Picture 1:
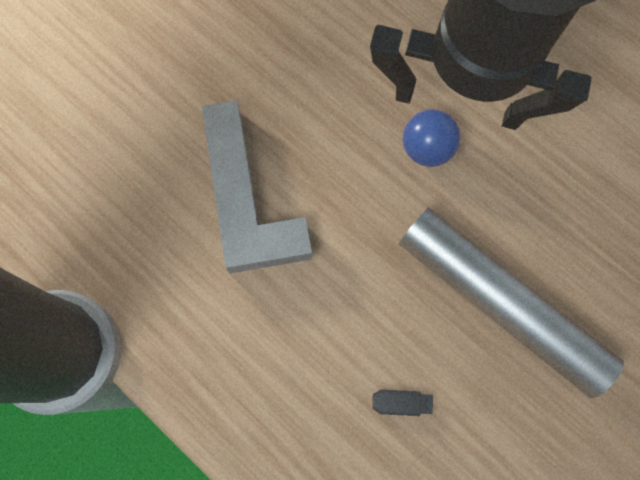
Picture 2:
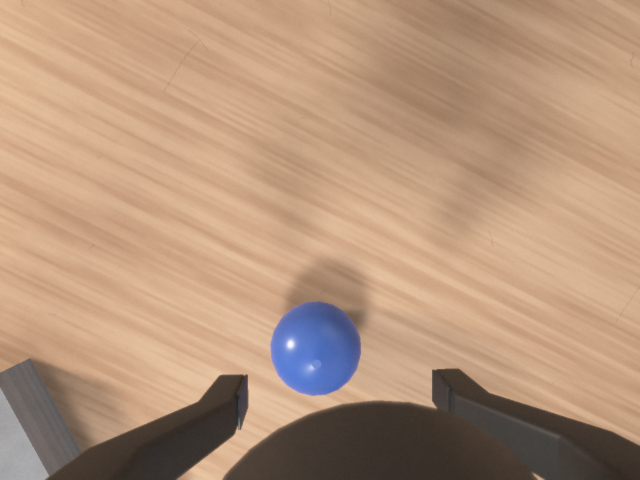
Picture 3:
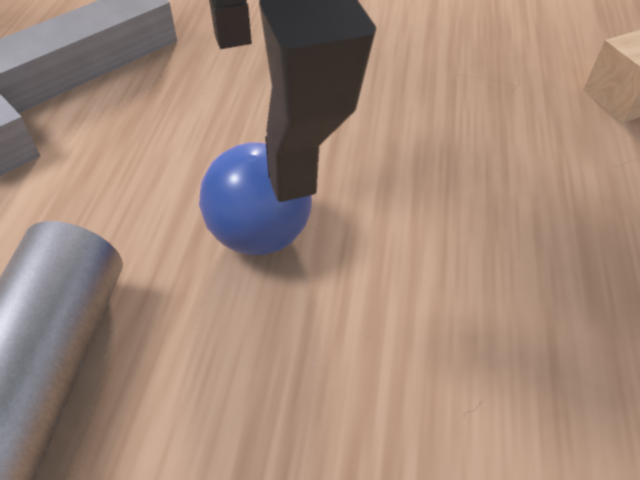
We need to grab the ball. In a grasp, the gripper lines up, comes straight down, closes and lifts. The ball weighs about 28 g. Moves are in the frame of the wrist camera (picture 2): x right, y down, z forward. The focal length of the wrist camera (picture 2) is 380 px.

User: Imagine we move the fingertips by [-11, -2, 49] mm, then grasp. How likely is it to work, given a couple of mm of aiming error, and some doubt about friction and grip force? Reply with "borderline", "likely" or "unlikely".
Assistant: likely

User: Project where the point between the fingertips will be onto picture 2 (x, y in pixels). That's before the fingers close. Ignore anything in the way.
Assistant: [312, 344]

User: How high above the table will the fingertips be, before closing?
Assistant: 26 mm

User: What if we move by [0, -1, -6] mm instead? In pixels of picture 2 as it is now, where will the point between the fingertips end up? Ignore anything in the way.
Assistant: [340, 391]

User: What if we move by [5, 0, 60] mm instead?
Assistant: [343, 342]

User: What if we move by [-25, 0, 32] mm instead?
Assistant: [280, 359]

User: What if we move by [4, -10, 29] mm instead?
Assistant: [346, 339]

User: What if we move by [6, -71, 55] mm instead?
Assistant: [347, 204]

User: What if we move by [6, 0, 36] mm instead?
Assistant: [350, 357]

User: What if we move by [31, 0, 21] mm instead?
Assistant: [412, 368]
